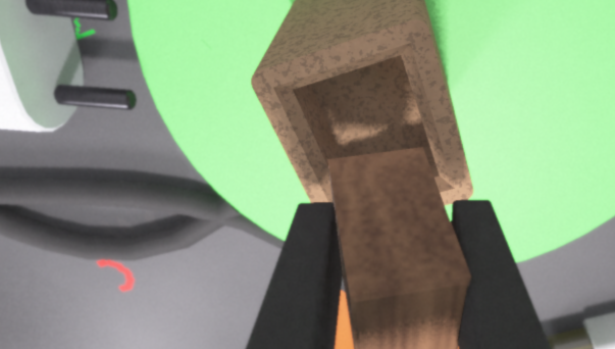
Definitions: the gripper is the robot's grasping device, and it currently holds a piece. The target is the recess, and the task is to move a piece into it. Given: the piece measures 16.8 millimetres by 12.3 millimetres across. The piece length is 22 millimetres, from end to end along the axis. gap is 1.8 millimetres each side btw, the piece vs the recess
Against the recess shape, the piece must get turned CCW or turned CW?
CCW
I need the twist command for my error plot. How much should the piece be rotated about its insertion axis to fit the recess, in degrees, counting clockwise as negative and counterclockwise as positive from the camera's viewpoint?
17°
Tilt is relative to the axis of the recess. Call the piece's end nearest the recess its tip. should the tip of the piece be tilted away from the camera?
yes
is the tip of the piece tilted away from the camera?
no
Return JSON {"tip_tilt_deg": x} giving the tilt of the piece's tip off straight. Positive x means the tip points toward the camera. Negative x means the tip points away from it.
{"tip_tilt_deg": 9}
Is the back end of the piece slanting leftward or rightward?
It slants rightward.
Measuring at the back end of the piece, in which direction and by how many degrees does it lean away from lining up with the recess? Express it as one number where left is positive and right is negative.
-11°
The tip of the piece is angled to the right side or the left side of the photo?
It is angled to the left side.
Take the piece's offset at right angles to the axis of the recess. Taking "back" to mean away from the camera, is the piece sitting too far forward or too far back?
too far back
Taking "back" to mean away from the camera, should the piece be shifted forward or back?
forward
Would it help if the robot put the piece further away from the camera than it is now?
No
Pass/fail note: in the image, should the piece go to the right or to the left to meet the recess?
To the left
